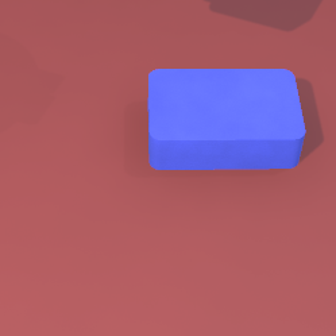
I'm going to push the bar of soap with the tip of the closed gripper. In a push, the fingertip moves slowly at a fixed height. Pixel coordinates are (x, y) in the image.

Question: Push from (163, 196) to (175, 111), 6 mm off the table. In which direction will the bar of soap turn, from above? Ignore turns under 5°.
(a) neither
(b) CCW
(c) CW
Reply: c
